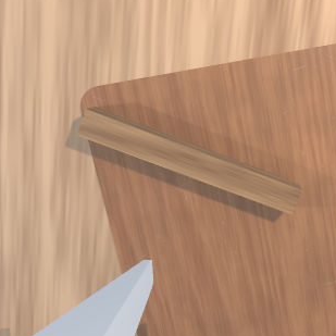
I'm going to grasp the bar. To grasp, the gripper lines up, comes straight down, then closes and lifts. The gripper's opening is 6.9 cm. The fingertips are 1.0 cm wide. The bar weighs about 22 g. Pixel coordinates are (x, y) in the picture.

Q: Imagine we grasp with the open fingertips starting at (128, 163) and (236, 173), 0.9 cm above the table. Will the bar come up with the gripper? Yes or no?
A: No
